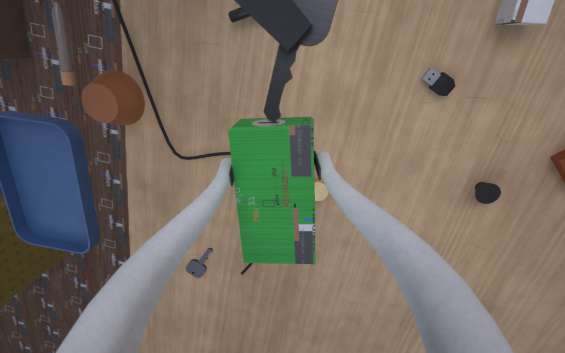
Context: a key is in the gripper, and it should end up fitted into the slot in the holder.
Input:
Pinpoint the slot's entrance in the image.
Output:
[268, 122]
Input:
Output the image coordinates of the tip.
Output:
[271, 121]
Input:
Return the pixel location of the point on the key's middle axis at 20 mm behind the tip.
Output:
[283, 73]
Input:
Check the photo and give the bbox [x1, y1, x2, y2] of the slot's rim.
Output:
[257, 121, 279, 123]
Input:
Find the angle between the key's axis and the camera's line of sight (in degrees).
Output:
81
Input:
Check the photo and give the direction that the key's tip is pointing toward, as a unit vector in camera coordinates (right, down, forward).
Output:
[-0.25, 0.92, 0.31]
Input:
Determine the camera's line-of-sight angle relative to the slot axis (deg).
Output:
78
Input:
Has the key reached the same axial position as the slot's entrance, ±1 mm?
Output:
Yes
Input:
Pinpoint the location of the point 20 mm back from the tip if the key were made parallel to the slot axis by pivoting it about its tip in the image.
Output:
[268, 72]
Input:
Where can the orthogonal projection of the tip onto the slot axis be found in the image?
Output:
[268, 121]
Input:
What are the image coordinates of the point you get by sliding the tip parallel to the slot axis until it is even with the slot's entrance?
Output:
[272, 122]
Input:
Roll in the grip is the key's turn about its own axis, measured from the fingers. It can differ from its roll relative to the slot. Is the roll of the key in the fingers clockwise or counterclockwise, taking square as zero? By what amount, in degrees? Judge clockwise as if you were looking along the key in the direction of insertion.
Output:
2° clockwise
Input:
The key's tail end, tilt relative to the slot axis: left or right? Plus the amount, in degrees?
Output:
18° right
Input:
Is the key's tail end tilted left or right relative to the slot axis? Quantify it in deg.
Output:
18° right
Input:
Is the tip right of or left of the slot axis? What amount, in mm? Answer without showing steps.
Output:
1 mm right
